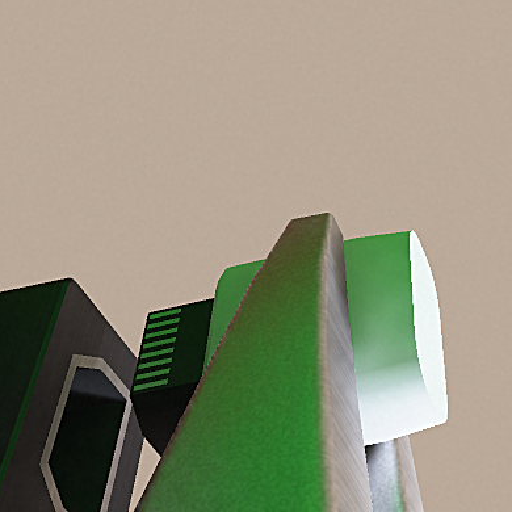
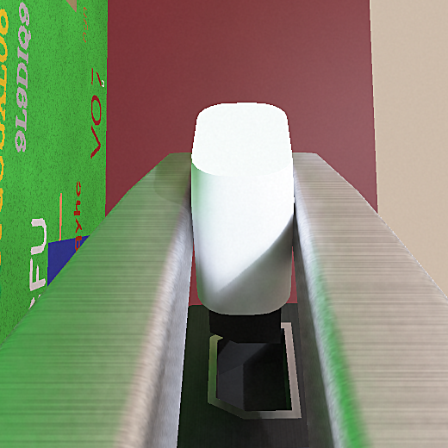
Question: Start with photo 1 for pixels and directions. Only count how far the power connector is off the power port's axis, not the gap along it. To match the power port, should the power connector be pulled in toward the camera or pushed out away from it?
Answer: Pulled in
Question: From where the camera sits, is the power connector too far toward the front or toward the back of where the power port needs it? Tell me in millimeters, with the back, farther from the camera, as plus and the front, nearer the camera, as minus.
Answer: +2 mm
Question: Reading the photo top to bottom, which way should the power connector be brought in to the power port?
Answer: Toward the bottom
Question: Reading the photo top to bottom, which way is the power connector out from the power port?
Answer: Toward the top
